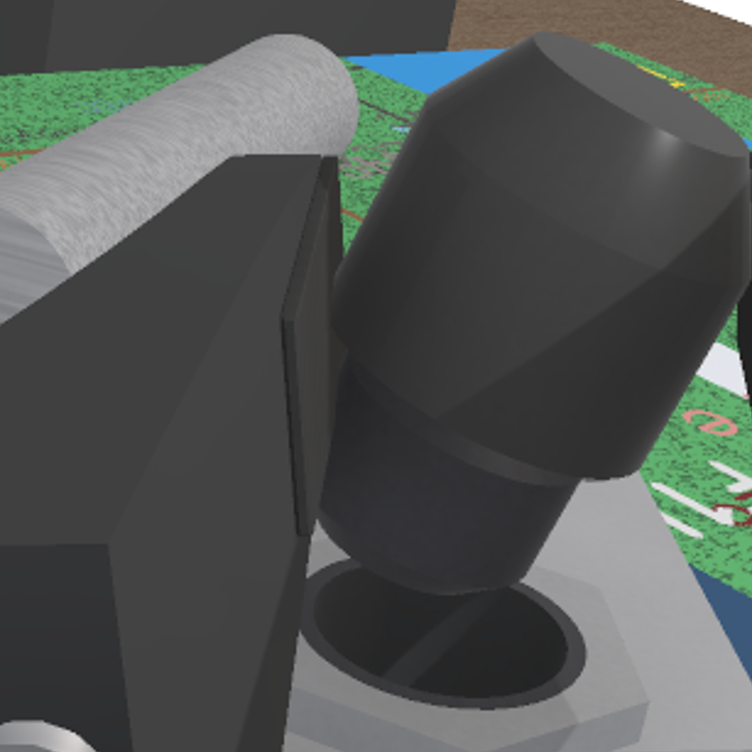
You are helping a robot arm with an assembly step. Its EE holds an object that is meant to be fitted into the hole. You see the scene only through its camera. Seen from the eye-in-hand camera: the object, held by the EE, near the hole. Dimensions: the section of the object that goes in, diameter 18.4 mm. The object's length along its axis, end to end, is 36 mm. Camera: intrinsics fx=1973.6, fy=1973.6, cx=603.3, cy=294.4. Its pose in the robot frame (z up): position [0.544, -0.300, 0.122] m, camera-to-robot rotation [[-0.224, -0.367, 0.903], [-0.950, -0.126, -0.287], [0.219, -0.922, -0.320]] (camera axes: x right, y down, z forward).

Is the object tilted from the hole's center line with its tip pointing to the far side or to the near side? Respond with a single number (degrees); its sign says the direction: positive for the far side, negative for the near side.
-1
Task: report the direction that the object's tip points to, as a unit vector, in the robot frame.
[0.05, 0.26, -0.96]
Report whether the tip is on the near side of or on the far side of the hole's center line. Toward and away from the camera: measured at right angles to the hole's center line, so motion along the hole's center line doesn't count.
near side
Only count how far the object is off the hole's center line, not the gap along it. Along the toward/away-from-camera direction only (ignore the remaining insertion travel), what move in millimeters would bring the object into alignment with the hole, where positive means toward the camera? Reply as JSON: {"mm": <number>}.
{"mm": -2}
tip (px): [396, 537]
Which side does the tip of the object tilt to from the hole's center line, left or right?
left
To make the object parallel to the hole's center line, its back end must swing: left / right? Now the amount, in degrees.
15° left
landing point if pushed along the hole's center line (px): [377, 629]
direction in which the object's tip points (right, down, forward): [-0.47, 0.84, 0.28]
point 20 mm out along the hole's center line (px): [497, 376]
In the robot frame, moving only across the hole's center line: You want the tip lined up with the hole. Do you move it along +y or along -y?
-y
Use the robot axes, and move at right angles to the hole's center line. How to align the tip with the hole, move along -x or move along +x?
+x
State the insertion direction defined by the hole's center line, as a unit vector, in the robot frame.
[0.00, 0.00, -1.00]
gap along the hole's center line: 7 mm
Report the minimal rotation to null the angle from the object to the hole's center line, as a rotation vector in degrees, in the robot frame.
[-15, 3, 0]
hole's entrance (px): [441, 626]
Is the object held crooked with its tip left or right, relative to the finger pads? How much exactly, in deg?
28° left
